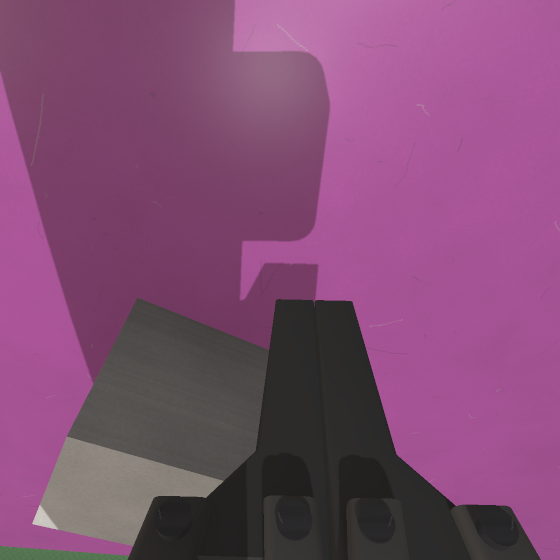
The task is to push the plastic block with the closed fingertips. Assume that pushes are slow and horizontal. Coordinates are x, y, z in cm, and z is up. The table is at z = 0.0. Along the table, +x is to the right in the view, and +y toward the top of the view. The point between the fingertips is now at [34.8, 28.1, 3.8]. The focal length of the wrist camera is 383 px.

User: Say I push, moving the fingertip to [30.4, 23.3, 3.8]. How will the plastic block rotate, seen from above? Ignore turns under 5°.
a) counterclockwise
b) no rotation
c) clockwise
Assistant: b
